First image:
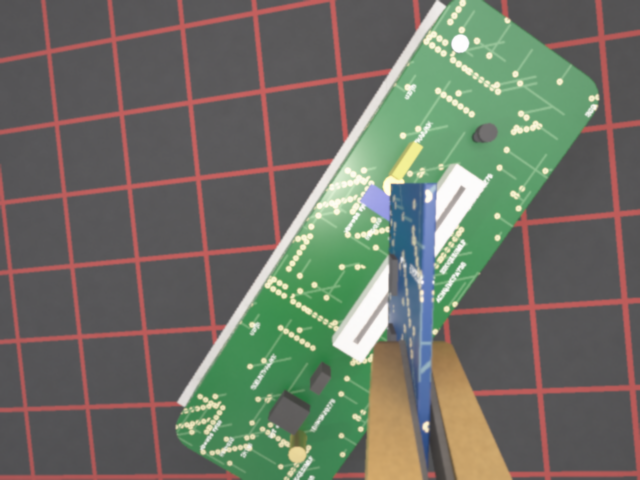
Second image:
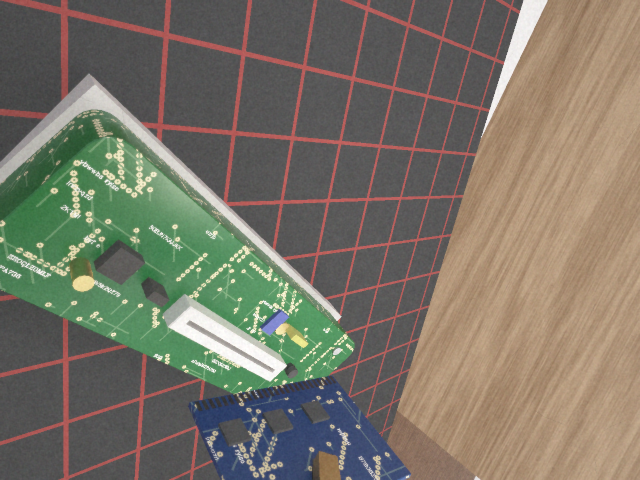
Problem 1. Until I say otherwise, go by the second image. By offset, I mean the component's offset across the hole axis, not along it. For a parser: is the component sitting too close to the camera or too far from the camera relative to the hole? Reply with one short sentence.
It is too close to the camera.
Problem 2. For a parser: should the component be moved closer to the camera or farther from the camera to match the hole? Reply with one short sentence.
It should be moved farther from the camera.
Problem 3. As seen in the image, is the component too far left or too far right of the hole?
Too far right
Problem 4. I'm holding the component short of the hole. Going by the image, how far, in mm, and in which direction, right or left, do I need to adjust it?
3 mm, left
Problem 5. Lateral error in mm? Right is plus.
3 mm
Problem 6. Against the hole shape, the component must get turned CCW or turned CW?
CW
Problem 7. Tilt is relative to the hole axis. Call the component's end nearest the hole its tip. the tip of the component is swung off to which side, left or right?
left
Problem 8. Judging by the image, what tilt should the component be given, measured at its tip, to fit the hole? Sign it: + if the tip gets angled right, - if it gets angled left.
3°
